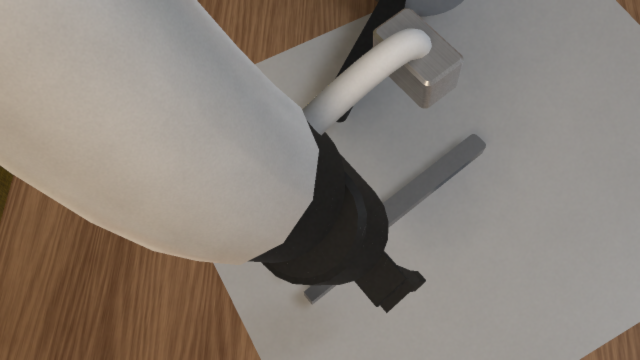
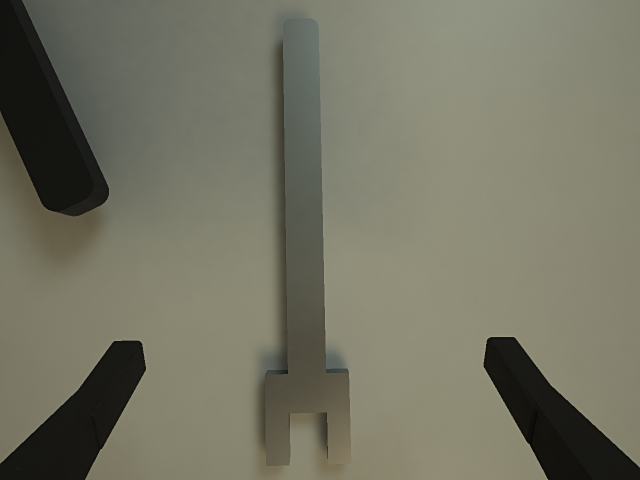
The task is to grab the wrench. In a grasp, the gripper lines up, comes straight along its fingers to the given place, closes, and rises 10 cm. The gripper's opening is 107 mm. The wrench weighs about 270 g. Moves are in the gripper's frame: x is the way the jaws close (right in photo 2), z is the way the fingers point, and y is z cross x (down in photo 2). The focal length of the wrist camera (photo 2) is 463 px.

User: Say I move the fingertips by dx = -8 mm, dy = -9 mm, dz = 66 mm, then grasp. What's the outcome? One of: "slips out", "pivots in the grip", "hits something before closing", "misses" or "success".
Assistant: success

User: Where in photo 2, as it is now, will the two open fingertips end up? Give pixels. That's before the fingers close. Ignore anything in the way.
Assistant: [175, 251] and [417, 249]

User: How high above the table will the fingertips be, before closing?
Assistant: 7 mm

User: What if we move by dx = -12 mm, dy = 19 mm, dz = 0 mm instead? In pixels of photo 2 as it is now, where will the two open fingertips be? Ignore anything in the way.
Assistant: [116, 404] and [442, 401]

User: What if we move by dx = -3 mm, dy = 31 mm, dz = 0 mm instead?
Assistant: [146, 433] and [463, 429]

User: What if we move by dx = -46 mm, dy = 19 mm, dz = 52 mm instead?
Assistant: [85, 323] and [332, 321]

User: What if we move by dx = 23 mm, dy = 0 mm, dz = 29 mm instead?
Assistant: [232, 310] and [518, 307]

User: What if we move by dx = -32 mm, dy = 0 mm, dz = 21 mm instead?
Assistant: [75, 322] and [376, 319]

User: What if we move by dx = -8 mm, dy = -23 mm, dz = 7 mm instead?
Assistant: [115, 280] and [459, 278]

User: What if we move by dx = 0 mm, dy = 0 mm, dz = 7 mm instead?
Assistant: [151, 343] and [477, 340]
